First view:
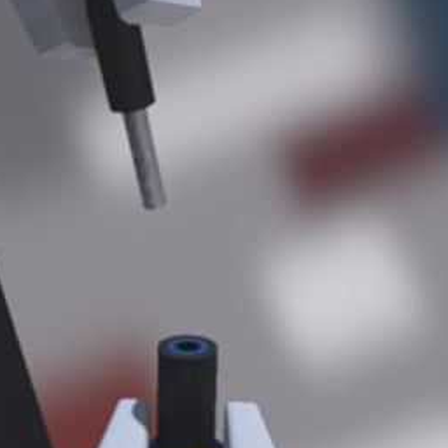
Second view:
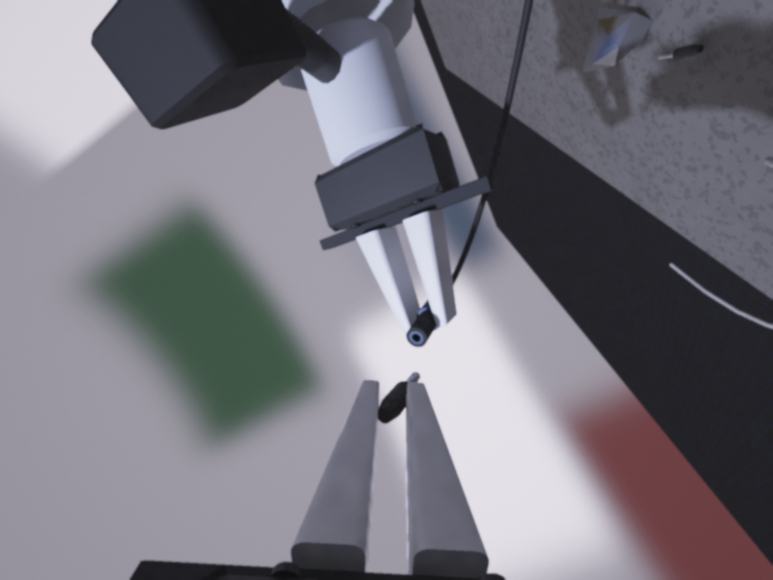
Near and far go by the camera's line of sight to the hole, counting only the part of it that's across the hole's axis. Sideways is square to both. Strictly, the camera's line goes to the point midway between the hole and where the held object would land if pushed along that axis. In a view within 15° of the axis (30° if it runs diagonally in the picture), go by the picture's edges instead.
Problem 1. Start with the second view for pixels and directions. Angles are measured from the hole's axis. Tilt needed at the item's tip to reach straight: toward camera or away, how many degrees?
Toward, 18°
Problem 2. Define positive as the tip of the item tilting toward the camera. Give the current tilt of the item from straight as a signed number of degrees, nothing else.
-18
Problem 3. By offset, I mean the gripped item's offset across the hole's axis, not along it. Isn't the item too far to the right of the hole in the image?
Yes
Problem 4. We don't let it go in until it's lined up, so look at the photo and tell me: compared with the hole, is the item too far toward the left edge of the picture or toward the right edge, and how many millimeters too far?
Toward the right edge, 8 mm
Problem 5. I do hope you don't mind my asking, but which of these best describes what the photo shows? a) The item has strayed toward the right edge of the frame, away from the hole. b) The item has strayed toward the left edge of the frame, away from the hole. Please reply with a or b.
a
